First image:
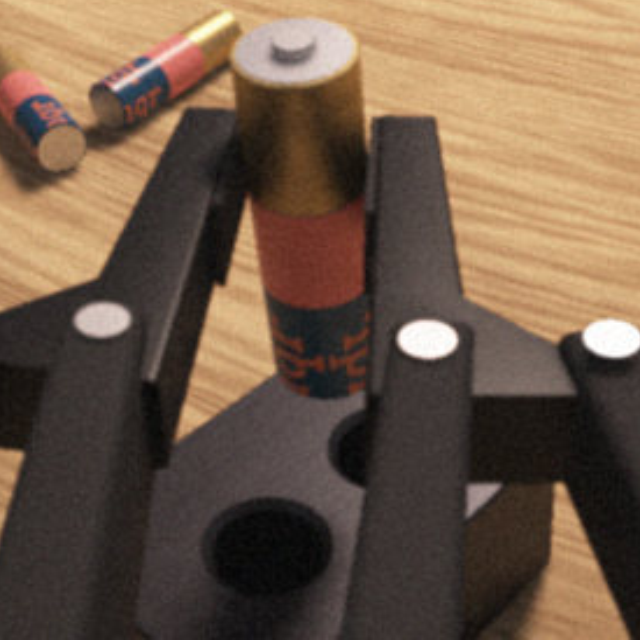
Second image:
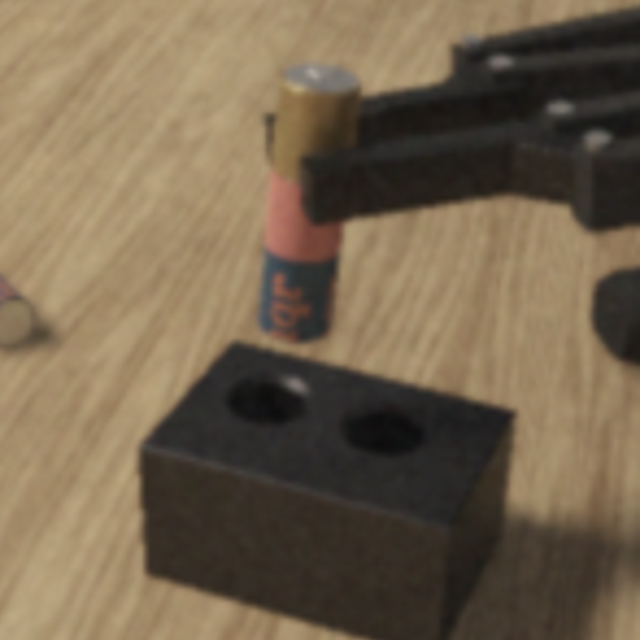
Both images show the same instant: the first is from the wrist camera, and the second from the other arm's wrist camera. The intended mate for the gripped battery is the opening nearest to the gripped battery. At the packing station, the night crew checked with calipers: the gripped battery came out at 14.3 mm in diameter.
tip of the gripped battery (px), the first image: [329, 361]
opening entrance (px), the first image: [388, 446]
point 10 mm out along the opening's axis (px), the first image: [384, 400]
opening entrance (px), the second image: [269, 399]
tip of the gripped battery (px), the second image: [295, 325]
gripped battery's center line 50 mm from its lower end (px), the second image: [321, 77]
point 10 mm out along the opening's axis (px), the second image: [269, 356]
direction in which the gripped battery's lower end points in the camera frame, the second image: [-0.13, 0.78, 0.61]
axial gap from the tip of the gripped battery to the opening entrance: 20.5 mm
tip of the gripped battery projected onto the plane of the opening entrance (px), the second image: [293, 415]
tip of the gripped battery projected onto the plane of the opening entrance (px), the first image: [340, 461]

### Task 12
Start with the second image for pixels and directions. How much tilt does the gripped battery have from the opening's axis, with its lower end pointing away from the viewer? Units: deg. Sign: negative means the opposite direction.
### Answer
-1

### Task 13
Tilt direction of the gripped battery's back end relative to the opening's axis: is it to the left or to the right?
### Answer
right

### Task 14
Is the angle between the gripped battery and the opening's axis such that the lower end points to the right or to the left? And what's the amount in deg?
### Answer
left, 4 deg

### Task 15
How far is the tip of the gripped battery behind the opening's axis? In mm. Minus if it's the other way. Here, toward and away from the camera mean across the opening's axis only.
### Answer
-5.7

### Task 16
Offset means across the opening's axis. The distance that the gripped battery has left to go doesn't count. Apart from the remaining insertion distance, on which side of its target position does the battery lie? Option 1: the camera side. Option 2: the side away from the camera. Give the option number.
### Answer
1

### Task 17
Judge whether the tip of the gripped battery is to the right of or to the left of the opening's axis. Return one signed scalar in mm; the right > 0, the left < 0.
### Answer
4.7

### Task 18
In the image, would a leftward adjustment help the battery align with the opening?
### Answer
Yes

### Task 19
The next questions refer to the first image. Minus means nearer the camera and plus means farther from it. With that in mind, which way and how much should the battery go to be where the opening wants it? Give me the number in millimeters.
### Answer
+2.2 mm

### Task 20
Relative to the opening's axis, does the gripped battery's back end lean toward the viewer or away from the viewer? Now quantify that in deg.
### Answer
toward, 4 deg

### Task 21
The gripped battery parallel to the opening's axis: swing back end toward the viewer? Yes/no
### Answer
no
